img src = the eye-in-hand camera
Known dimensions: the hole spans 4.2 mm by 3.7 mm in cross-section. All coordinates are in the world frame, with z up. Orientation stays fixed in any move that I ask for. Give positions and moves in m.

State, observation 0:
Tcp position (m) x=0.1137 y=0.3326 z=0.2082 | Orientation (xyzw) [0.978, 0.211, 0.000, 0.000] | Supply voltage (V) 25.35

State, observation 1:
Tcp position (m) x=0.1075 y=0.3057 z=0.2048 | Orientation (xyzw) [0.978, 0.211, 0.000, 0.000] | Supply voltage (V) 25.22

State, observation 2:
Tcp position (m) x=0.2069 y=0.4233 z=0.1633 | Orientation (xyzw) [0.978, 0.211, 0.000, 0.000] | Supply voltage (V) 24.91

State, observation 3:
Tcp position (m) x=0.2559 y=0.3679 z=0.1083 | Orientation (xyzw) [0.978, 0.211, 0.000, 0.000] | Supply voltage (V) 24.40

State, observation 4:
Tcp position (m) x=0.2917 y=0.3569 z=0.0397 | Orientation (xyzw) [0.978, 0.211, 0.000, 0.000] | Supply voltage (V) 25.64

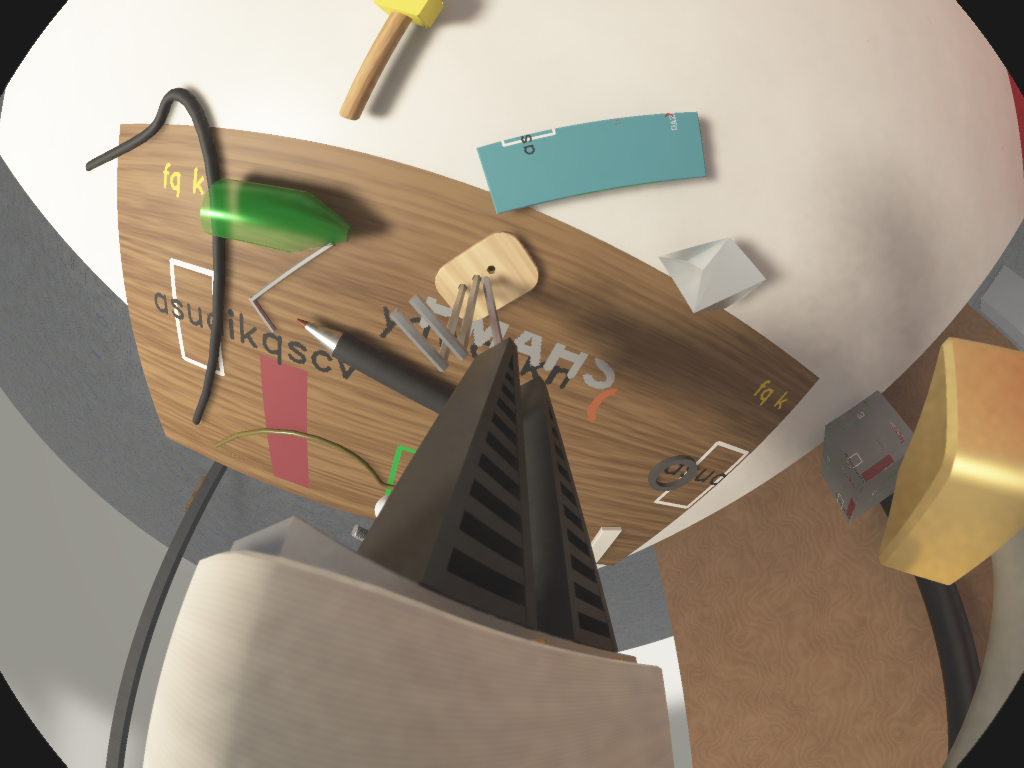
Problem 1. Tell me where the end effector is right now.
x=0.2917 y=0.3569 z=0.0397
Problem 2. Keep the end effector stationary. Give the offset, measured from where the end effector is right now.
x=0.0000 y=0.0000 z=0.0000
